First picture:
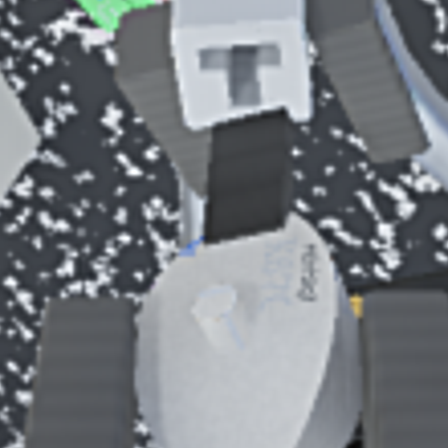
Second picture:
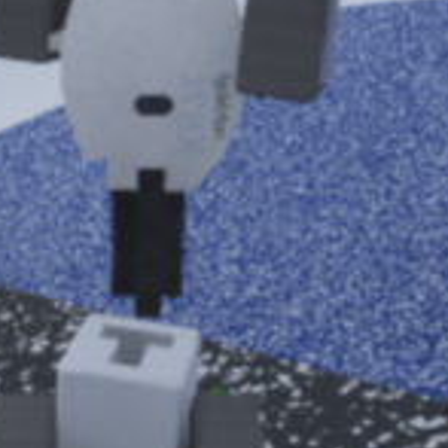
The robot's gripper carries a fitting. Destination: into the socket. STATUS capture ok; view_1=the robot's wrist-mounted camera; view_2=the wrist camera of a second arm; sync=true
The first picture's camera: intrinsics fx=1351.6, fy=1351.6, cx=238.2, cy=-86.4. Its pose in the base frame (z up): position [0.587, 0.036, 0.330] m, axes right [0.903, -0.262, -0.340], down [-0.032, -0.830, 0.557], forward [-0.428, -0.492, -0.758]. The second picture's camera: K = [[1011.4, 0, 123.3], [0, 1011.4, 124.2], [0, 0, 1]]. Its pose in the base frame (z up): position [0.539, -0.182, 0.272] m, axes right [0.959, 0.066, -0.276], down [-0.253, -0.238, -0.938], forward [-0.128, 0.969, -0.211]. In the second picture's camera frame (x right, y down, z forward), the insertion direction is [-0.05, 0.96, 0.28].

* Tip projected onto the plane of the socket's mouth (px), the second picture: (143, 360)
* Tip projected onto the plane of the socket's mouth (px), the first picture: (262, 95)
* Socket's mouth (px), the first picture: (242, 77)
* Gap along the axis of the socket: 8 mm
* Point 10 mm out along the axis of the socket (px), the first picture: (241, 133)
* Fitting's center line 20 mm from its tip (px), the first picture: (255, 269)

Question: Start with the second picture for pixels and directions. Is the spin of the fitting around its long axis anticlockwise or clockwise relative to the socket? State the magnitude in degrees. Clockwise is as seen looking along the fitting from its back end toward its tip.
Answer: Anticlockwise, 14°

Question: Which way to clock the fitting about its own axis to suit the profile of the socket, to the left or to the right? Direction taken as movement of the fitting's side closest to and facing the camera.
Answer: Left
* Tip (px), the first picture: (262, 140)
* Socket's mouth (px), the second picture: (132, 346)
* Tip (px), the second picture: (146, 302)
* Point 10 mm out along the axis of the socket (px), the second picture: (136, 276)

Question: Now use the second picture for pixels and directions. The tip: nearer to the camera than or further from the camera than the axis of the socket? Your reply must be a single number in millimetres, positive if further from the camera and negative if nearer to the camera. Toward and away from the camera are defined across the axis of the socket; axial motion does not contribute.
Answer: -3
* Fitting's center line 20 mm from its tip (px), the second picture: (150, 148)

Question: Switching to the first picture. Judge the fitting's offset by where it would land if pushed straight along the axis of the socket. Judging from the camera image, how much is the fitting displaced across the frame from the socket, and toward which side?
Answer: 2 mm toward the right
